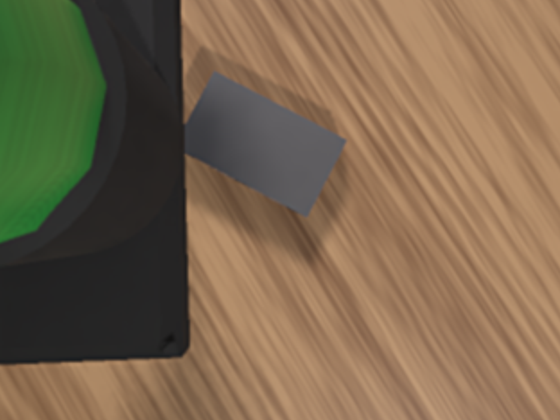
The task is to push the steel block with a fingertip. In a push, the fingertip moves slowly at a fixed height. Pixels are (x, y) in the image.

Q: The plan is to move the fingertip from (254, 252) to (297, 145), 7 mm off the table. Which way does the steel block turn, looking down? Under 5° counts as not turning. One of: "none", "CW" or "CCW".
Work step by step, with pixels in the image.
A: In the image, it goes mostly up.
The center of mass is at (261, 145).
The push's line passes right of the center of mass.
Pushing up, right of the center of mass, turns it counterclockwise.
Answer: CCW
